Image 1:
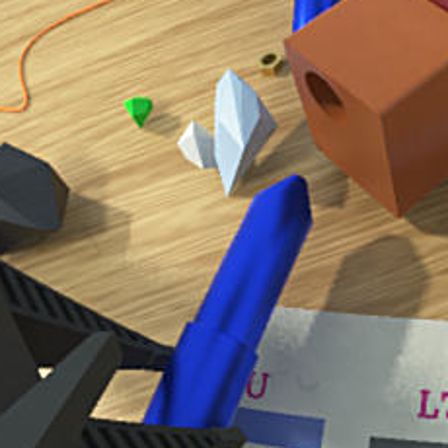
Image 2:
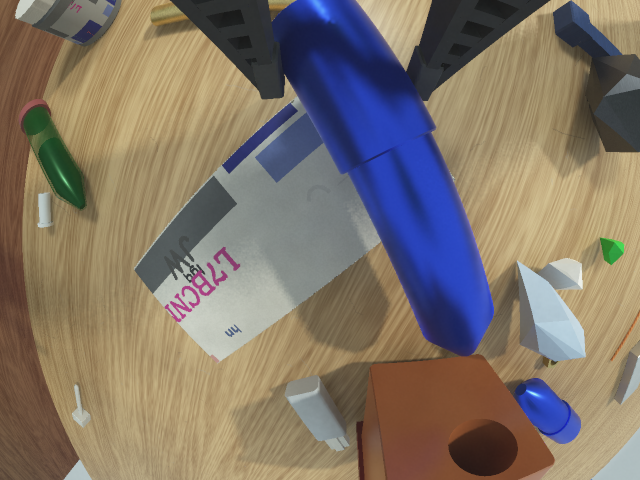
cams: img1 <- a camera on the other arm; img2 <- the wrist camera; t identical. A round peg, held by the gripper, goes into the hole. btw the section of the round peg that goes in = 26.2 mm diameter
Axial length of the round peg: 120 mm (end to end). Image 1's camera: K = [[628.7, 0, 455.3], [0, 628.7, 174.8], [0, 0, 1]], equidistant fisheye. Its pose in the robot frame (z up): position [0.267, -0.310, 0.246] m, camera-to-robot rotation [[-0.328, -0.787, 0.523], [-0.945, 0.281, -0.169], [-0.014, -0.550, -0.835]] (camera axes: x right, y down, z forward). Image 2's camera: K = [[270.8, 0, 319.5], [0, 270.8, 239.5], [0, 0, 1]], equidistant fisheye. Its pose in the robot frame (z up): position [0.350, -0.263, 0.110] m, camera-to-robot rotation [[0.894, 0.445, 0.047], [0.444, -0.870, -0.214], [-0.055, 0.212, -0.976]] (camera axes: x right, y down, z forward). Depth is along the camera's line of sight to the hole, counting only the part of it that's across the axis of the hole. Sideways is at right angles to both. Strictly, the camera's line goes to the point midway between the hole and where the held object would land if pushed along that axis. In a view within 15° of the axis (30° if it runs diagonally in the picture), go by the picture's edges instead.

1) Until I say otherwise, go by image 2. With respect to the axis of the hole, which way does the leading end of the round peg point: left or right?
Right

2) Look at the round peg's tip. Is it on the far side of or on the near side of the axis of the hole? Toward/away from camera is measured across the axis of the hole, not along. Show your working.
Image 2: leading end at [466, 349], hole at [484, 445]
Image 1: leading end at [299, 179], hole at [326, 98]
Let g be the gap along the axis, d the offset away from image 2's camera, and s the offset to the right in image 2
s ≈ -20.0 mm
In image 2 it looks 28.3 mm out along the axis: 0.65 g + 0.75 d + 0.11 s = 28.3
In image 1 it looks 29.0 mm out along the axis: 0.95 g + 0.31 d = 29.0
Solving: g = 24.1 mm, d = 19.8 mm
Answer: Far side

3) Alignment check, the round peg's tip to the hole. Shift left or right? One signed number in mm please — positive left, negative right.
-20.0
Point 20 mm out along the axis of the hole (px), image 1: [286, 128]
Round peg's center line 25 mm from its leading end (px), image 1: [274, 230]
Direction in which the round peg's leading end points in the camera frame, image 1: [0.29, -0.80, 0.53]
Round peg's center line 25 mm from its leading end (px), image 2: [450, 295]
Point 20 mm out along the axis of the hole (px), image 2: [505, 406]
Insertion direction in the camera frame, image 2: [0.01, 0.98, 0.21]
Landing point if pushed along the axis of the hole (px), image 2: [452, 395]
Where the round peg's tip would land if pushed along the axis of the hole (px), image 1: [342, 145]

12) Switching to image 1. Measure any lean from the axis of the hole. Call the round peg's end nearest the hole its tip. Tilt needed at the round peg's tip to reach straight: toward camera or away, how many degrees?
Toward, 17°

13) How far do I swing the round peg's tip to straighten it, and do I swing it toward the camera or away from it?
17°, toward the camera
